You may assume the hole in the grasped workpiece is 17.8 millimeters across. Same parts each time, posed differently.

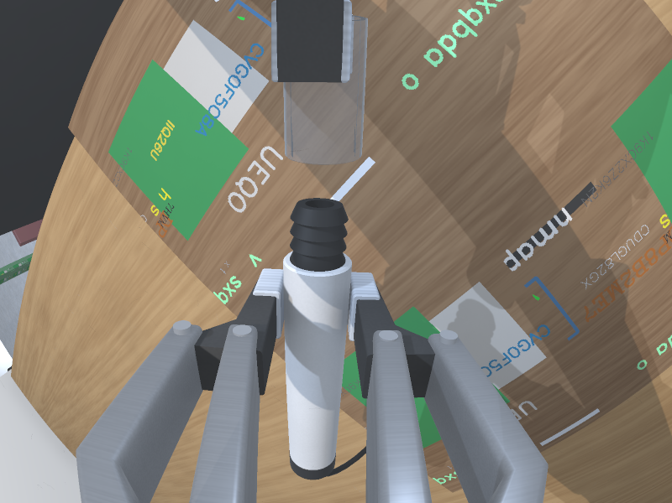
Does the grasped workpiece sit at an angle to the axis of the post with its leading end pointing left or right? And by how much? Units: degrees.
right, 1.8°

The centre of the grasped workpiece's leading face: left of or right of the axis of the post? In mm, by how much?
0 mm

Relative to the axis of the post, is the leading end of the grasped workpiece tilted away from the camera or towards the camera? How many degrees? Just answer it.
away, 8.5°

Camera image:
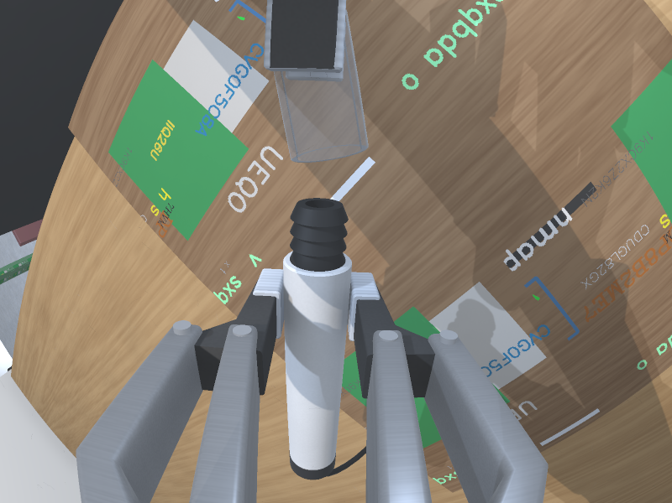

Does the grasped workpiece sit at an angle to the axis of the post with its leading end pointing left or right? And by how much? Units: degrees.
right, 12.2°

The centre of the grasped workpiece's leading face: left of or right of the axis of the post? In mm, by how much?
right, 2 mm

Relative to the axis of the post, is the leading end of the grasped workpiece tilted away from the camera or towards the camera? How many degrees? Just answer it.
away, 2.8°

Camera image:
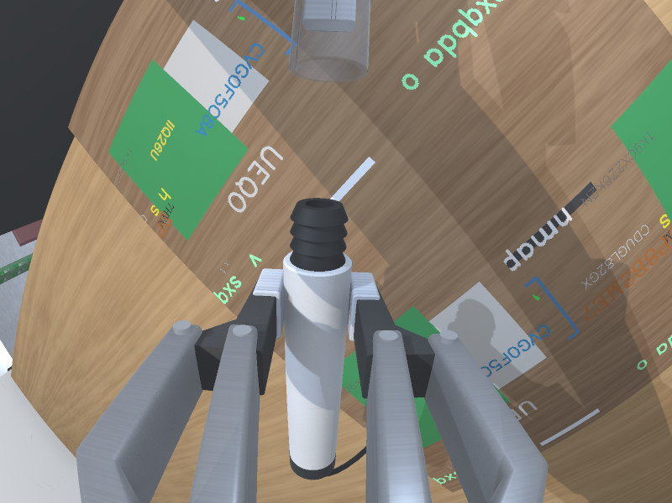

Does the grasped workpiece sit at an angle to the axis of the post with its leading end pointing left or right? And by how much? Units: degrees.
left, 0.5°

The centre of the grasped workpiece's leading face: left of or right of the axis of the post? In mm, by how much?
right, 1 mm

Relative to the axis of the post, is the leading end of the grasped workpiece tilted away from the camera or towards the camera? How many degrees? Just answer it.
towards, 14.1°

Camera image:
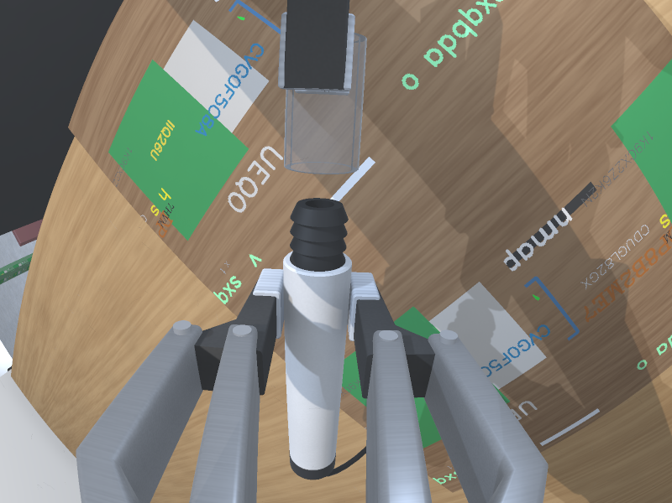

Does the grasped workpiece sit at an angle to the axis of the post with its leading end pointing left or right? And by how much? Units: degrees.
0.0°

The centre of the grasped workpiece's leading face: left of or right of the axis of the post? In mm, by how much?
0 mm

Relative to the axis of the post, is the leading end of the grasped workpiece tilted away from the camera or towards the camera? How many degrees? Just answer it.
0.0°

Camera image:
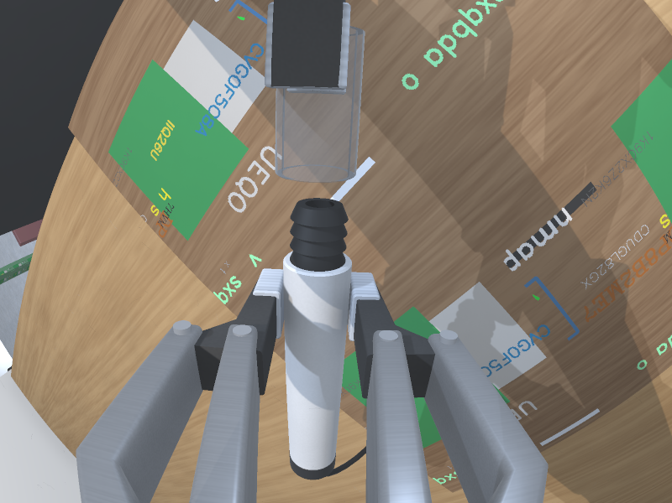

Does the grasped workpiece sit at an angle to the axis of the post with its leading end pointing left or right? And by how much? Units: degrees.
right, 0.3°

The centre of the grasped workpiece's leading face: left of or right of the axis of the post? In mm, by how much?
left, 1 mm

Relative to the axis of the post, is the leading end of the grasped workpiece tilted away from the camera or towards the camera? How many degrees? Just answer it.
away, 2.8°

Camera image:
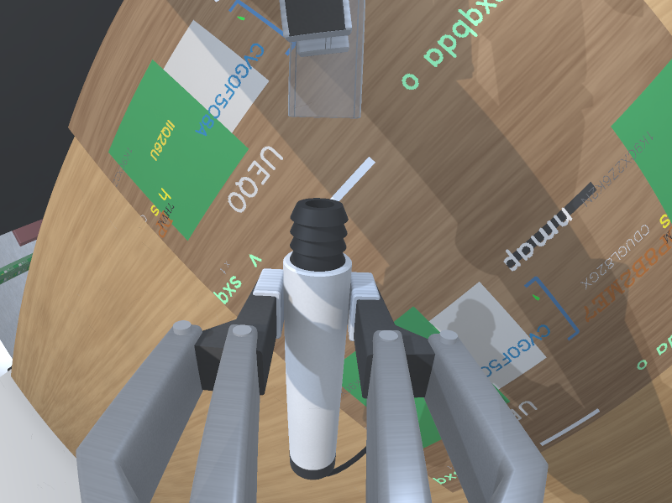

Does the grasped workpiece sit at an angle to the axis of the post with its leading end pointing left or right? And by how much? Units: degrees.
right, 1.0°

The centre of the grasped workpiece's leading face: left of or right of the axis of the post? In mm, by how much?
0 mm

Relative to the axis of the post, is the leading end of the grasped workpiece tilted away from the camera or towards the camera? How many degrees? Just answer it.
towards, 0.1°

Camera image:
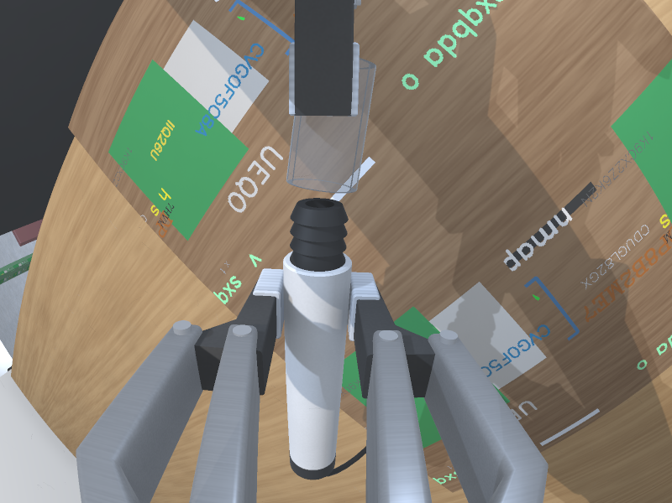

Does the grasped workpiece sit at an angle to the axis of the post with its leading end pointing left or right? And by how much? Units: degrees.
left, 5.3°

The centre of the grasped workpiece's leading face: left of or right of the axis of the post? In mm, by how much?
0 mm

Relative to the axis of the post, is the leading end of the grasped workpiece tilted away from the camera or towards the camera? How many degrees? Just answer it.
towards, 3.0°

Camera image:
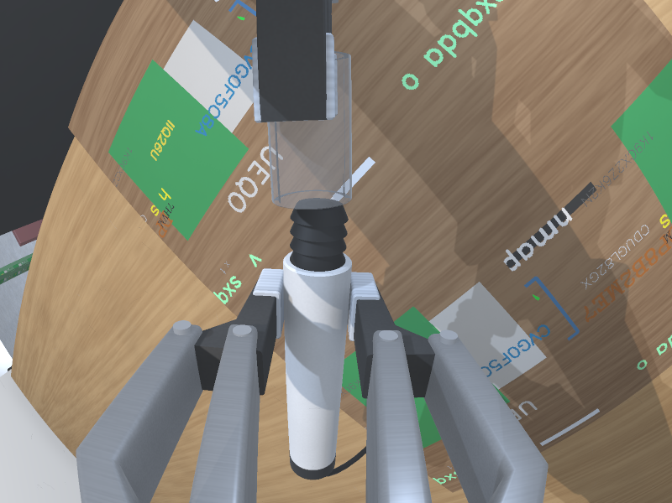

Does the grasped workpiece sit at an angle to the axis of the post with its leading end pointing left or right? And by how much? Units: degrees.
right, 3.8°

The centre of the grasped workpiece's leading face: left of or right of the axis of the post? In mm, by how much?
left, 2 mm
